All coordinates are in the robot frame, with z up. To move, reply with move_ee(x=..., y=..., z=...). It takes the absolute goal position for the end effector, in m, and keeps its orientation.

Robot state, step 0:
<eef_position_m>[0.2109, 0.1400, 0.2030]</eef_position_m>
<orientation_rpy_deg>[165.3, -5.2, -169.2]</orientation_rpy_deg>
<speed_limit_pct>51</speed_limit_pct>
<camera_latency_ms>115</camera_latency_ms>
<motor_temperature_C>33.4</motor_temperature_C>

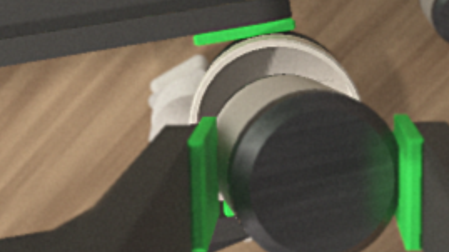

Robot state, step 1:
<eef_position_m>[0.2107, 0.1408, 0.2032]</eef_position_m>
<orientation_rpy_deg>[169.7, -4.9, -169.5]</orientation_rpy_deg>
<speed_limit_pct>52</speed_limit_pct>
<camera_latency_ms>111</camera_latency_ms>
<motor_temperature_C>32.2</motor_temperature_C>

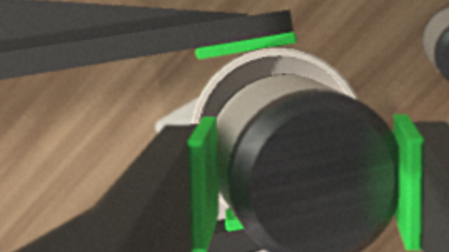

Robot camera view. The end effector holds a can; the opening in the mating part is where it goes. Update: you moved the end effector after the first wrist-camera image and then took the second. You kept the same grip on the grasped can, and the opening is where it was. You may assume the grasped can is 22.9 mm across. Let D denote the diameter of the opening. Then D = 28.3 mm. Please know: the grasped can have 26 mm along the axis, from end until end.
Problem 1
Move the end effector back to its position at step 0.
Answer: move_ee(x=0.2109, y=0.1400, z=0.2030)
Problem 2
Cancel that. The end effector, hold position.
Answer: move_ee(x=0.2107, y=0.1408, z=0.2032)
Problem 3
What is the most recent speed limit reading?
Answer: 52%
